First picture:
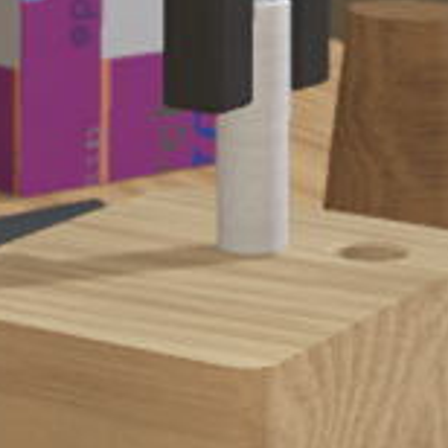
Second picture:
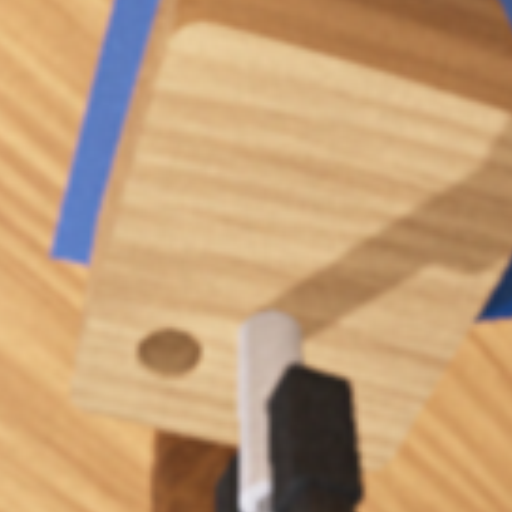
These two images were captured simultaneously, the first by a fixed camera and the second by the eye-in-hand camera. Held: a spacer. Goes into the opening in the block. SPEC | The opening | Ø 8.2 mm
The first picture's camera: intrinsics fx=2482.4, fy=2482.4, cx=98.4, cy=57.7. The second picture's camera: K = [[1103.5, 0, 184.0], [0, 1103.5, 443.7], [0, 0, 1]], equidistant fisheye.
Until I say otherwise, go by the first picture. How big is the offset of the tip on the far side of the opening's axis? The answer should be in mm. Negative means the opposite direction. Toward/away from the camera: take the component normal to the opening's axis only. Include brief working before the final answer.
The first picture: tip at [251, 244], opening at [368, 250]
The second picture: tip at [270, 335], opening at [171, 355]
Let g be the gap along the axis, d the offset away from the first picture's camera, and s the offset to the right in the first picture
s ≈ -13.1 mm
In the first picture it looks 0.1 mm out along the axis: 0.97 g + 0.26 d + 0.01 s = 0.1
In the second picture it looks -3.3 mm out along the axis: 0.67 g + 0.71 d + 0.2 s = -3.3
Solving: g = 0.7 mm, d = -1.6 mm
=> -1.6
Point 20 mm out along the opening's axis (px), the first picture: [375, 76]
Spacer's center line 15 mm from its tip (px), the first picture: [252, 114]
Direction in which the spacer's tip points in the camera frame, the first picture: [0.01, 0.98, 0.19]
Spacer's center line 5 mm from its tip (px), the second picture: [271, 362]
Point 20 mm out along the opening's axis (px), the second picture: [162, 471]
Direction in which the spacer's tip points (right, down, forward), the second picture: [0.02, -0.72, 0.69]
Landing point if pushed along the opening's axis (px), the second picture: [270, 332]
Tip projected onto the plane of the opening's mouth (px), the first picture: [251, 249]
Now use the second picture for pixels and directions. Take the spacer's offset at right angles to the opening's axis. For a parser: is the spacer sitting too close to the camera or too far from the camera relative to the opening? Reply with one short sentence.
It is too close to the camera.
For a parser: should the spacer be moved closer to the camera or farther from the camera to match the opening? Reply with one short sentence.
It should be moved farther from the camera.
